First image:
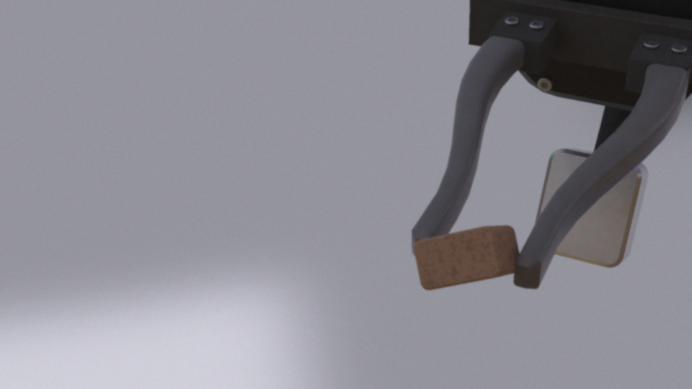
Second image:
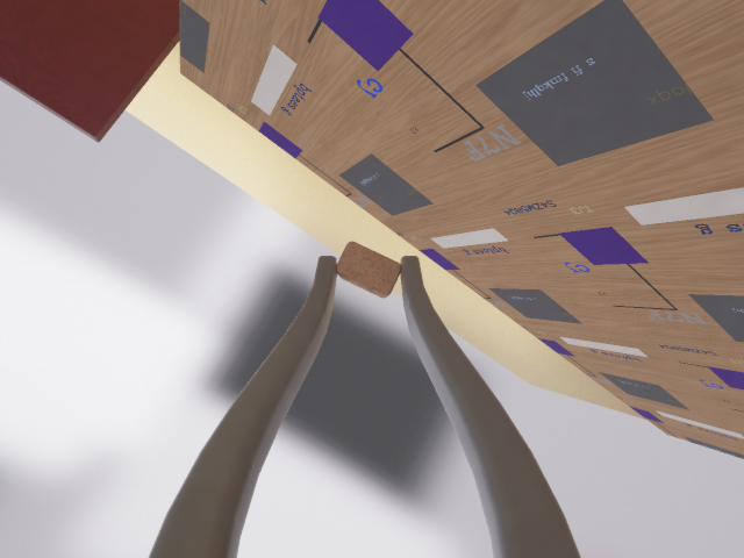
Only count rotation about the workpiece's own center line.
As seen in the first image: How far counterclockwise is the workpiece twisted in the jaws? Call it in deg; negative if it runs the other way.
25
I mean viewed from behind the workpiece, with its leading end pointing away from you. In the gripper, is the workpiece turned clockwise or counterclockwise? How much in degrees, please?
25° clockwise
